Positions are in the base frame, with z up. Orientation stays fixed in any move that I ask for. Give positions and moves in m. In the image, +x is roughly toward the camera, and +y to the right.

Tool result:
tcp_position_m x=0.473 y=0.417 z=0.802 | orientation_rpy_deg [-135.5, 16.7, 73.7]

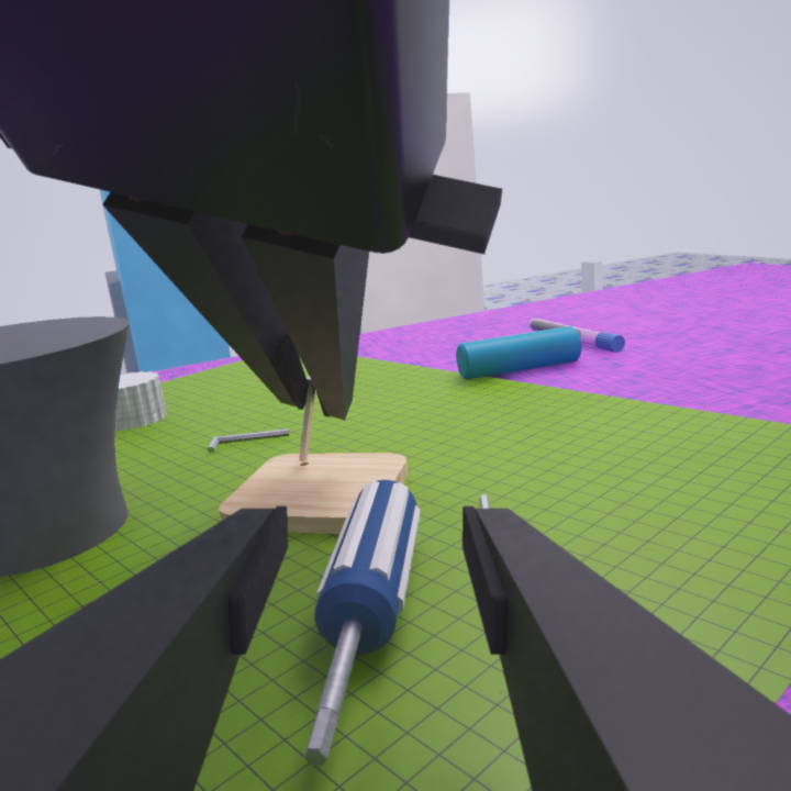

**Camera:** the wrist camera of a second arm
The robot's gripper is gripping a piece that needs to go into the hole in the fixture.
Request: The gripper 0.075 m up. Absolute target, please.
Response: x=0.473 y=0.417 z=0.877
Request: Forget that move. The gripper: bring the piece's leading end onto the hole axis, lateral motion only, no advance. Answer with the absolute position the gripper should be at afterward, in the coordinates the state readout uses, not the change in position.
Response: x=0.472 y=0.417 z=0.802
